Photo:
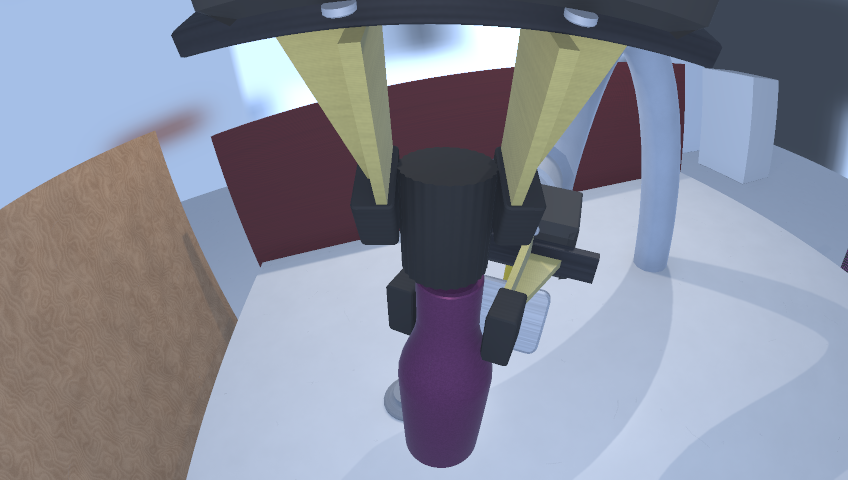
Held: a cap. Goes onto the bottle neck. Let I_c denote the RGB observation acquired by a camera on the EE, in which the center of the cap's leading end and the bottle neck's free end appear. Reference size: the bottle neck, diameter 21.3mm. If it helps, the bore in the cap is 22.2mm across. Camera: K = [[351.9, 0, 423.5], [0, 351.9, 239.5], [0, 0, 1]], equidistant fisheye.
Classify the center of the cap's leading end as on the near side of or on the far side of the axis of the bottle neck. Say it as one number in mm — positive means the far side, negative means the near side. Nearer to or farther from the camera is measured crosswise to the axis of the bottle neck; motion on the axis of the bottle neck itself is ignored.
1.9
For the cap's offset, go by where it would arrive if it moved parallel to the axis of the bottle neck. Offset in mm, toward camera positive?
-1.9 mm
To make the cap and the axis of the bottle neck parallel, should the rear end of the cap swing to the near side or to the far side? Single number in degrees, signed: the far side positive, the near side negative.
3
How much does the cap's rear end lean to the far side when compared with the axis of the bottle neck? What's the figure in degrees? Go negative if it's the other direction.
-3
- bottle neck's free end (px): (450, 275)
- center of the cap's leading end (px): (444, 260)
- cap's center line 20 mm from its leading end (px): (446, 203)
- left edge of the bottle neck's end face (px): (416, 274)
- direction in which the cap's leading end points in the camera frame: [0.01, 0.82, 0.57]
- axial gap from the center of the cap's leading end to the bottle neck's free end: 4.0 mm
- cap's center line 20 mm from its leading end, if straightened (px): (446, 201)
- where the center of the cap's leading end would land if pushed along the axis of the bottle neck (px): (444, 271)
